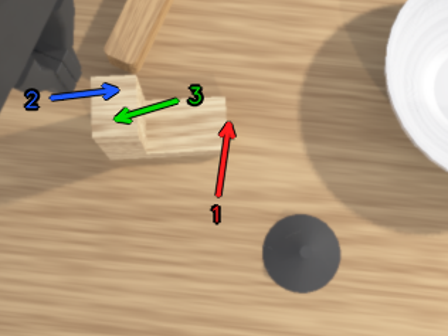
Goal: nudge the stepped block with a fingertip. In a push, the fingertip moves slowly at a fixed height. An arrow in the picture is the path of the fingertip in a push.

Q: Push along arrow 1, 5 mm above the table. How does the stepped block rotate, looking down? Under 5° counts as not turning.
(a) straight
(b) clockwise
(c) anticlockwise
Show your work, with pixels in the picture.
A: The push goes from [218, 195] to [228, 124].
In the picture, it goes mostly up.
The center of mass is at [142, 122]. Projected to the push's height, it's at [146, 130].
The push's line passes right of the center of mass.
Pushing up, right of the center of mass, turns it counterclockwise.
Answer: c
